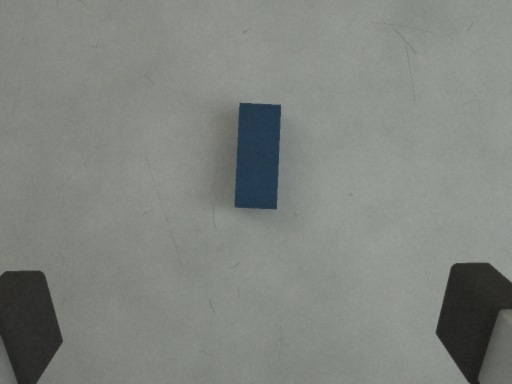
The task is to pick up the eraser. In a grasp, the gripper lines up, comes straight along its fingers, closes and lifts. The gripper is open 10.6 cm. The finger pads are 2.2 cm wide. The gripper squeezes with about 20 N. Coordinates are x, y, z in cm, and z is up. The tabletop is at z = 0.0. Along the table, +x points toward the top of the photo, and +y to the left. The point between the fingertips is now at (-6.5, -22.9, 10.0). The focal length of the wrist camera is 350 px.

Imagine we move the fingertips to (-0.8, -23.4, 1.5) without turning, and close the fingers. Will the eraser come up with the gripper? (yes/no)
yes

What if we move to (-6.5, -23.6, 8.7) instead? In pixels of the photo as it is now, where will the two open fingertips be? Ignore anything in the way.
(102, 295) and (440, 289)

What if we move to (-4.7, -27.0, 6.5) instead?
(219, 232) and (496, 228)

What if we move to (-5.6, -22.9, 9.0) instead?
(74, 267) and (421, 260)

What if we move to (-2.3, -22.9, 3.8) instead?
(133, 177) and (365, 174)

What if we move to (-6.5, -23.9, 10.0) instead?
(94, 307) and (479, 300)

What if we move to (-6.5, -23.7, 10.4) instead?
(78, 311) and (479, 303)
